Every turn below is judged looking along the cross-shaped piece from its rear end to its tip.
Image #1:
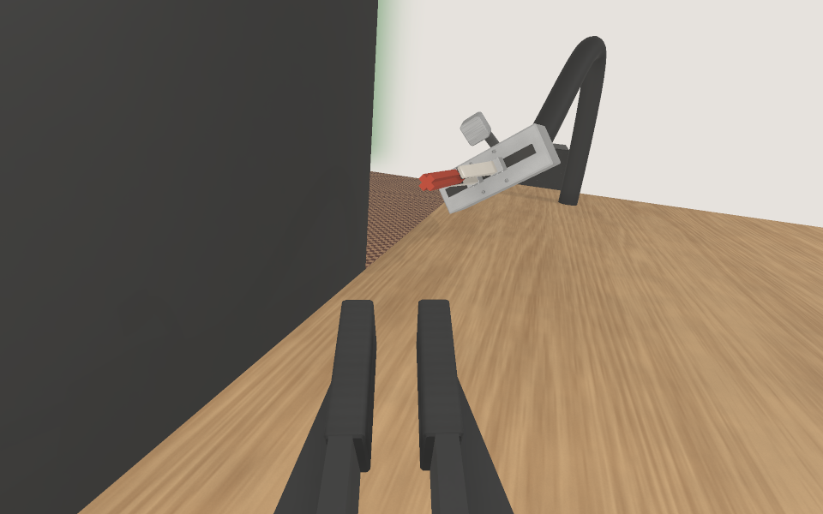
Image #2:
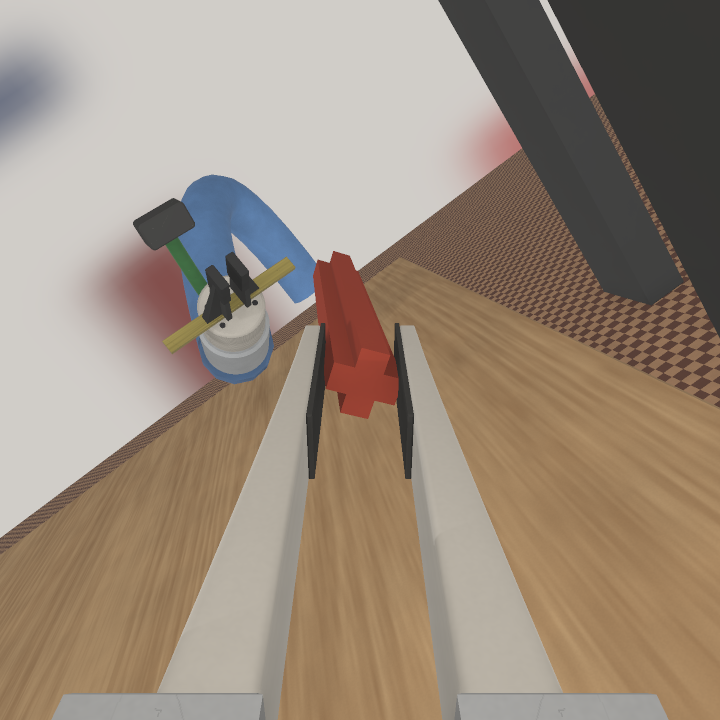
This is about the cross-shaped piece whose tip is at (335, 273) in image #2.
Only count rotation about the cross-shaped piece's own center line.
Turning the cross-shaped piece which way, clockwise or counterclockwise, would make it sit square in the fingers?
Counterclockwise
